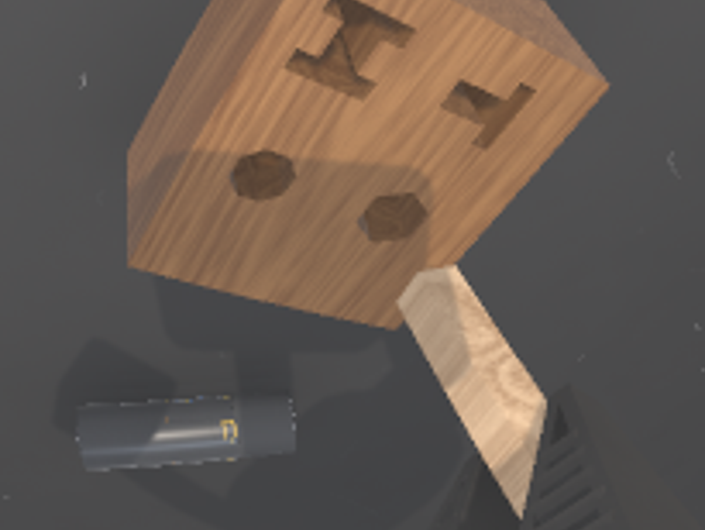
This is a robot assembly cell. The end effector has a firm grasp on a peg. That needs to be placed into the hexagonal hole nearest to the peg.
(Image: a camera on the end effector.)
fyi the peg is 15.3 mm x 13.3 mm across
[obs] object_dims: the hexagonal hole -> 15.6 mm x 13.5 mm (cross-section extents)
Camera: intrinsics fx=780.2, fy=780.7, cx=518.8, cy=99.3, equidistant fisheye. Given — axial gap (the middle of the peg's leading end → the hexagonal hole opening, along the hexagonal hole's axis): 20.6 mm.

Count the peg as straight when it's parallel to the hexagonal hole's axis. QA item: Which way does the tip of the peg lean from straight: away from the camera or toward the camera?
The tip leans 7° away from the camera.
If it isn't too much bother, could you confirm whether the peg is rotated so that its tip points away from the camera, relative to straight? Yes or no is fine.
Yes
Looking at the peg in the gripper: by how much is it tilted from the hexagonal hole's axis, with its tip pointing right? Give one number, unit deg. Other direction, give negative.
-7
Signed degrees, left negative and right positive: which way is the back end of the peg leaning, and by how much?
+7°
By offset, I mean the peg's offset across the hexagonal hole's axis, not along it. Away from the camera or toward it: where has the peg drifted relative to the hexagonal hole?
Away from it
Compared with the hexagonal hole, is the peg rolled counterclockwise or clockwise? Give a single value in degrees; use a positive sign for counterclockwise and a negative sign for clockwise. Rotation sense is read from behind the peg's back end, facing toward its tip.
-2
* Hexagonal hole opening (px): (392, 218)
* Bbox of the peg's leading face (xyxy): [398, 266, 468, 322]
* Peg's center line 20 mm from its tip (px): (477, 367)
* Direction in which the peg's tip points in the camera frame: [-0.45, -0.46, 0.76]
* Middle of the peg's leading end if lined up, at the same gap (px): (420, 293)
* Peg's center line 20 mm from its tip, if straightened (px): (467, 379)
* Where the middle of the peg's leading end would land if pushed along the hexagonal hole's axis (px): (405, 220)
